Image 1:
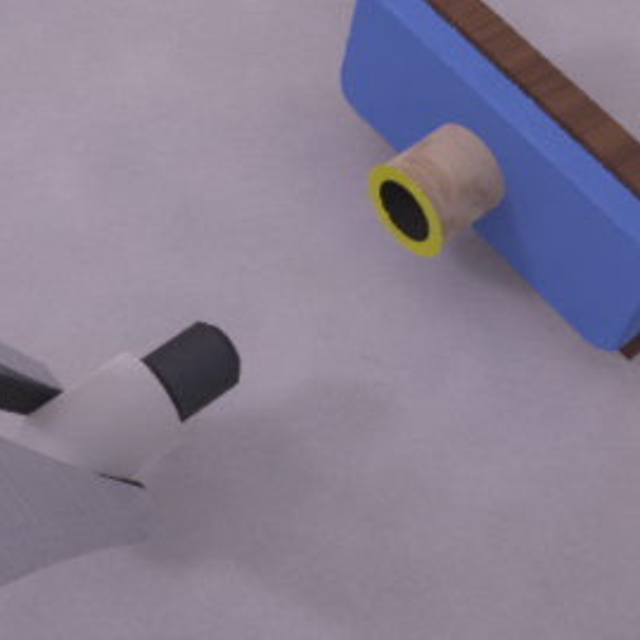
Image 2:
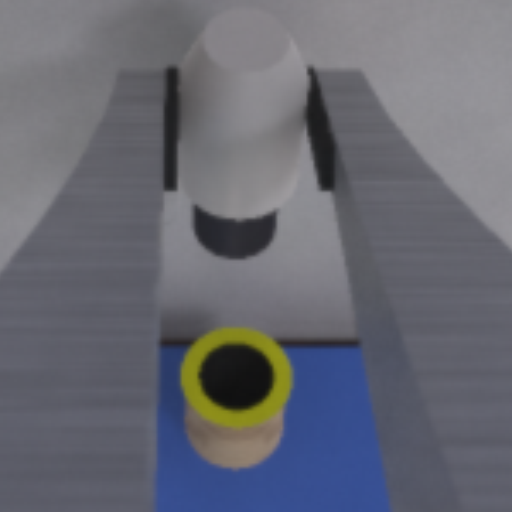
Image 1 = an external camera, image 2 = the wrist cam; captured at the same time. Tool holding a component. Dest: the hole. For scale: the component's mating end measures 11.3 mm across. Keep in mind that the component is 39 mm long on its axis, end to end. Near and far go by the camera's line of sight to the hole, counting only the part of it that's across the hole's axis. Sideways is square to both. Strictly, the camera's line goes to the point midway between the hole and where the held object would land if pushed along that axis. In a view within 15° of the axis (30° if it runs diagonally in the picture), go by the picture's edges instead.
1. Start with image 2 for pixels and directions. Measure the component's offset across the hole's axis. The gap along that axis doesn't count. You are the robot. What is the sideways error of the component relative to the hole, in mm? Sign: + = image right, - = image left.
-1.5 mm
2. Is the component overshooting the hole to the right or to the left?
left
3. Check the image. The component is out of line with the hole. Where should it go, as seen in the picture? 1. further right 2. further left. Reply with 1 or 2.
1
